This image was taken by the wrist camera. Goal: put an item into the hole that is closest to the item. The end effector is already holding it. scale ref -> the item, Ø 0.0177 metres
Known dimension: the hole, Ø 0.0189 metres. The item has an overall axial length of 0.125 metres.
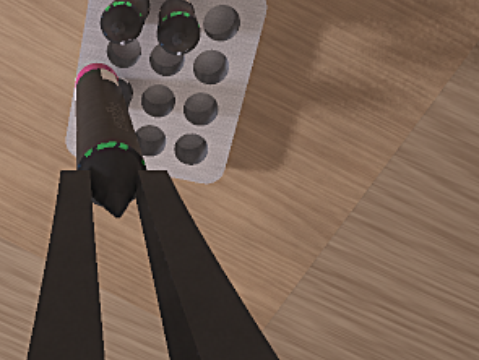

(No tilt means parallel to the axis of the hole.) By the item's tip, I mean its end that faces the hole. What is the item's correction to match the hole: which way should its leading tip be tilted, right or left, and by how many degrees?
Right, 8.7 degrees
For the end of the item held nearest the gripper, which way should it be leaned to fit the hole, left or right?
left
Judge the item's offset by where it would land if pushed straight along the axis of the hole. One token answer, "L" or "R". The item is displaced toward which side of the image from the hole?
L
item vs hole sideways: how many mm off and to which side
5 mm, left
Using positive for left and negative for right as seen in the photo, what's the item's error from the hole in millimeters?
+5 mm
